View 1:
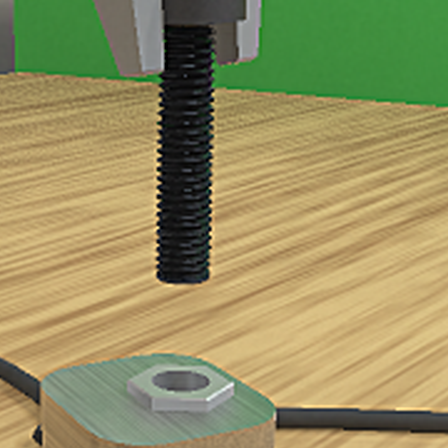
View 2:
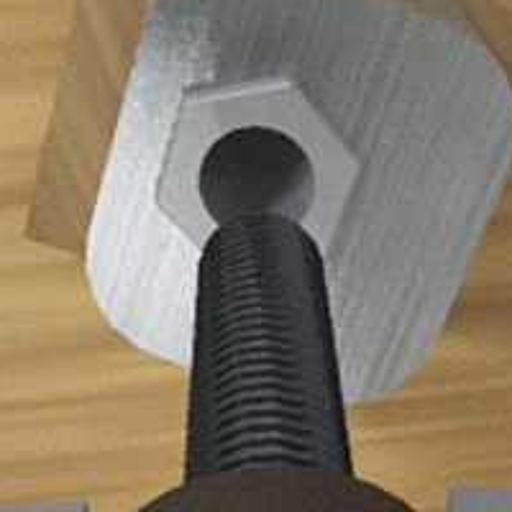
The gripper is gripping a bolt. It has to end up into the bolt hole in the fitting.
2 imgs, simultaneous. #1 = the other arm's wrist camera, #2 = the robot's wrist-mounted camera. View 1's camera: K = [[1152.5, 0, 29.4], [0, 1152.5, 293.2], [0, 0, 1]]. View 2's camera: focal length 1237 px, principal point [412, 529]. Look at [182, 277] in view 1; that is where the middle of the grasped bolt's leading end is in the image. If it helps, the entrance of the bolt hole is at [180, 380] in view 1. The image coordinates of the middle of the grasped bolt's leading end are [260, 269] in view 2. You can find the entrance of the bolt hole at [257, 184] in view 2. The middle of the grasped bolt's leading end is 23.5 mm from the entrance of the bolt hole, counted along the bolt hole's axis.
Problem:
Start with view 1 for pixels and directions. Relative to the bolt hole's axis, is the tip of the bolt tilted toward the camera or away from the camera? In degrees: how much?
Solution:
0°
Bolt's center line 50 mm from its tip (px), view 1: [187, 37]
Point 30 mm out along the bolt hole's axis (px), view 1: [183, 248]
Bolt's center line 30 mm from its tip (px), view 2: [267, 429]
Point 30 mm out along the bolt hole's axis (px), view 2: [262, 298]
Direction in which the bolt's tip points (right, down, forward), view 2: [-0.12, -0.57, 0.82]
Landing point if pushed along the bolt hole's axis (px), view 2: [257, 184]
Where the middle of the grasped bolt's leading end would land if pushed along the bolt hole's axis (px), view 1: [180, 380]
